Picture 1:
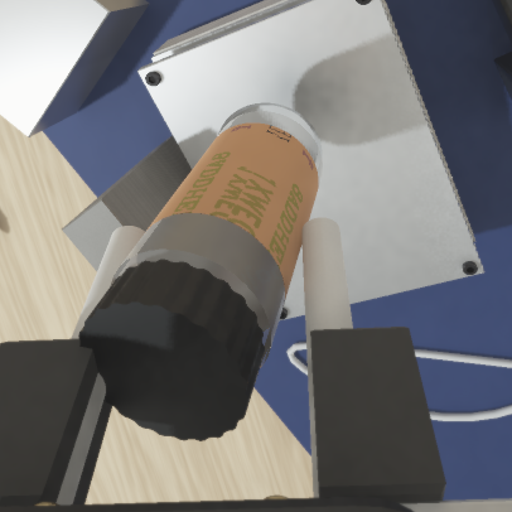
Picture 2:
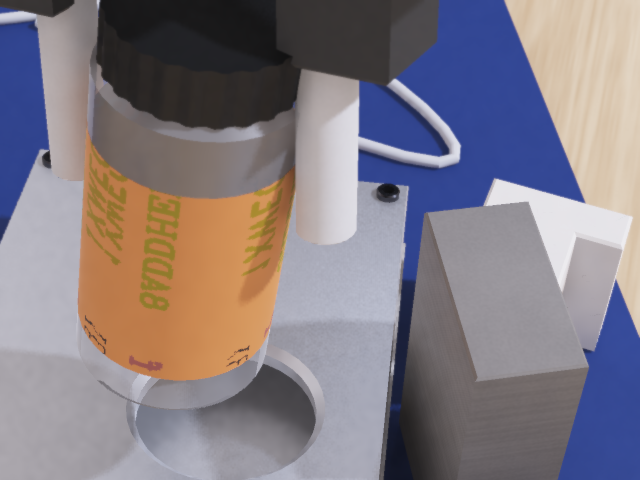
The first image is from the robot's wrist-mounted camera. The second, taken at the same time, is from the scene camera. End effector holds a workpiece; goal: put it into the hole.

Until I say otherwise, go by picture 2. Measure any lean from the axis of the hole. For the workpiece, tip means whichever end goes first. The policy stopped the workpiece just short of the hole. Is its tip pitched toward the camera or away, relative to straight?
Its tip is pitched away from the camera.
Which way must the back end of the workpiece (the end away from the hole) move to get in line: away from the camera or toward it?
Away from the camera
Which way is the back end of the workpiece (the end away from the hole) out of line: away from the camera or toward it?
Toward it
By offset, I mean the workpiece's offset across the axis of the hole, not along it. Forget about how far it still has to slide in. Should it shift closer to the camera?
No
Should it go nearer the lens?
No
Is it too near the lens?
Yes
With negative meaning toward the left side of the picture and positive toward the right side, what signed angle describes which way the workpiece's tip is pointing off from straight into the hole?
-6°
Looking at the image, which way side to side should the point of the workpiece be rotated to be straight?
Right
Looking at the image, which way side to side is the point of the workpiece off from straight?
Left
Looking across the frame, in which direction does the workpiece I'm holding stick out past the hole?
To the left.
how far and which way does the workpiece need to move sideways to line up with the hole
12.1 mm right
